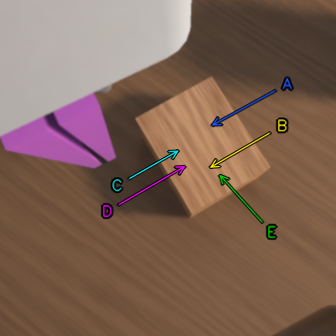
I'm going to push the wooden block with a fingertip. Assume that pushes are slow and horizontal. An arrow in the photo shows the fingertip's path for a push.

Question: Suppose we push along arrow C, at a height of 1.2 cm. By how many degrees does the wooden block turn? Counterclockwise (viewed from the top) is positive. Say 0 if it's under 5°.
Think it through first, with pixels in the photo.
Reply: The push goes from (129, 178) to (177, 151).
In the photo, it goes mostly right.
The center of mass is at (200, 150).
The push's line passes above the center of mass.
Pushing right, above the center of mass, turns it clockwise.
Answer: -8
